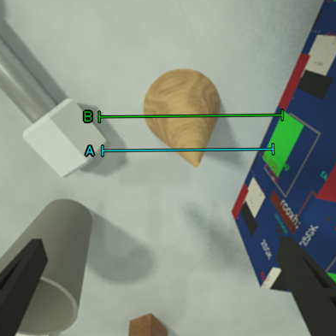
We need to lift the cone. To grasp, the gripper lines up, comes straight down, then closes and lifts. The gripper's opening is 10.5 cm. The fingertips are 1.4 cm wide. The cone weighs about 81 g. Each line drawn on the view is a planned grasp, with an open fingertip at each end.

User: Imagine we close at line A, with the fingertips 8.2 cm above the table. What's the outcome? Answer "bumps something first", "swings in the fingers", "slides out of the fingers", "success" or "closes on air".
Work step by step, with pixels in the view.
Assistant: Open fingertips: [102, 150] and [273, 149]
Way in: clear.
The fingers overlap it by 2.2 cm from their tips.
Width at the pads: 1.7 cm
Once gripped, the pads press on it about 15° from head-on.
Weight: about 81 g
Center of mass: [184, 119], 0.1 cm horizontally from the middle of where it's gripped
The pads can hold that.
Answer: success
